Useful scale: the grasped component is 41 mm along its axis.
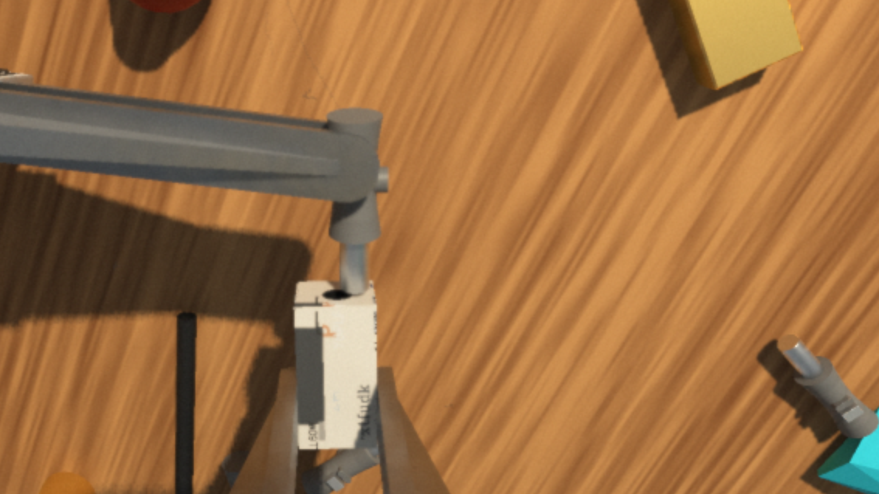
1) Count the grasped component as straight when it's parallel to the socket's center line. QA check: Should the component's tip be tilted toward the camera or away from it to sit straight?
The tip should be tilted 10.1° toward the camera.

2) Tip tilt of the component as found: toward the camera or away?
As found, the tip is tilted 10.1° away from the camera.
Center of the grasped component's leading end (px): (354,286)
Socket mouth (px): (337,294)
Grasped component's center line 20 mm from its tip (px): (354,207)
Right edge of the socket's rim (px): (352,294)
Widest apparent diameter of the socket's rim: 31 px
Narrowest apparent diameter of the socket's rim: 11 px
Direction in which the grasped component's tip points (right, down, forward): [0.01, 0.91, 0.43]
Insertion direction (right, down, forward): [0.02, 0.97, 0.26]
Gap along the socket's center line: 1.8 mm
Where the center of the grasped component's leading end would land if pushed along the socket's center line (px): (354,294)
